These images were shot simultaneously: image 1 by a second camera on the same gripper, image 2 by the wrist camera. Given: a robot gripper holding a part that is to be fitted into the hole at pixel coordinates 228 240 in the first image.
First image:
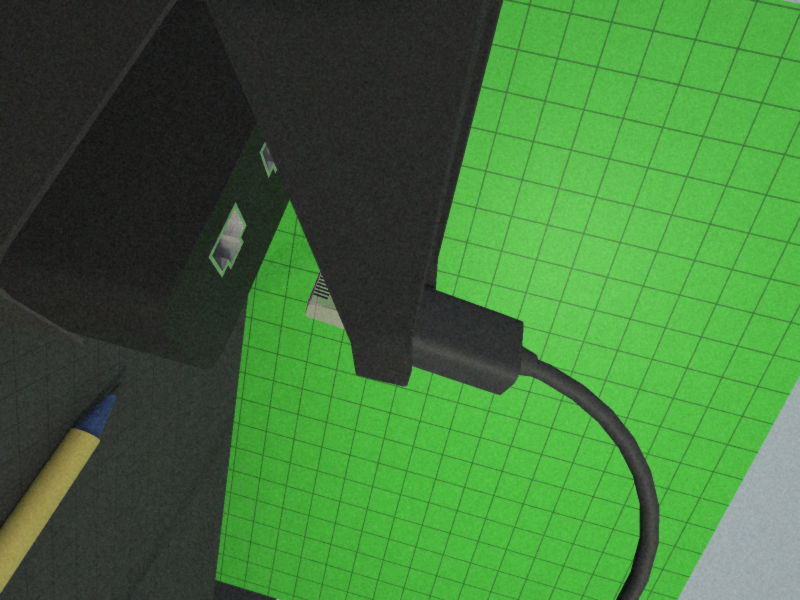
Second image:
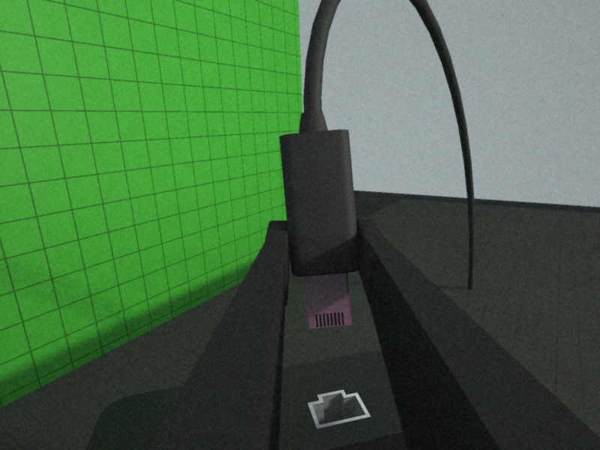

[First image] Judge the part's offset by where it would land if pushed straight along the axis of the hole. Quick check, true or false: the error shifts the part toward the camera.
False
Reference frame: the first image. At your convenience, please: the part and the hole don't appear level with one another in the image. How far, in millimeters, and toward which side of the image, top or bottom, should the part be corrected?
Toward the top, 6 mm
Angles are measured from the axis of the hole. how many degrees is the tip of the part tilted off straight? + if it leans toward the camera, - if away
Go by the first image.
+11°
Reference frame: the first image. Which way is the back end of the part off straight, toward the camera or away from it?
Away from the camera, by 11°.
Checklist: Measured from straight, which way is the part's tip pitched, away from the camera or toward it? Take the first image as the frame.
The tip is pitched 11° toward the camera.
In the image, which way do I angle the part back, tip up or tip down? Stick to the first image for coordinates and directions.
Tip down
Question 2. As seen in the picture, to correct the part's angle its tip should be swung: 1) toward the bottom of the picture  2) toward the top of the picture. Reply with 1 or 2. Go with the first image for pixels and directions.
1
